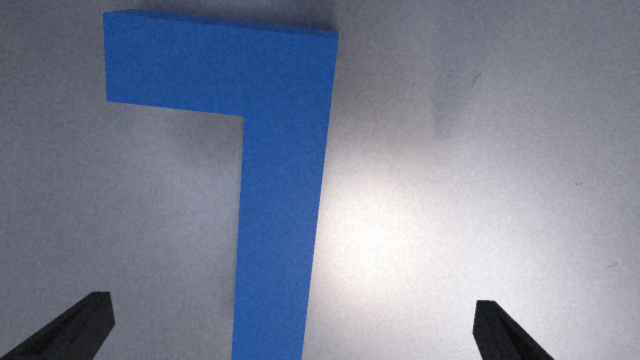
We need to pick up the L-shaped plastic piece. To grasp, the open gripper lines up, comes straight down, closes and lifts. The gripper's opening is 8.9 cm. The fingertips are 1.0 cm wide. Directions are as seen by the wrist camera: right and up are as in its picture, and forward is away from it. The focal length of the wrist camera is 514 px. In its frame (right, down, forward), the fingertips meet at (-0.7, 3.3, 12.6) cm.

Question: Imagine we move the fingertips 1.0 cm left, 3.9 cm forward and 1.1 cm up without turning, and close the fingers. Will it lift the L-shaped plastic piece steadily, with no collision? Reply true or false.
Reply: true

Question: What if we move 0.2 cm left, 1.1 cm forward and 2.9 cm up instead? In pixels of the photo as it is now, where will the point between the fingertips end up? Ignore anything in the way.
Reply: (285, 194)

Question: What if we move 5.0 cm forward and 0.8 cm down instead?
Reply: (299, 297)

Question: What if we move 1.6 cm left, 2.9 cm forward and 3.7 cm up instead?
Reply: (243, 165)

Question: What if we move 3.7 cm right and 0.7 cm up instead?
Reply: (441, 285)

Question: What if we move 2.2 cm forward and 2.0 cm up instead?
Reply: (295, 225)

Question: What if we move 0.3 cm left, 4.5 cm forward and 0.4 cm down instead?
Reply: (291, 289)
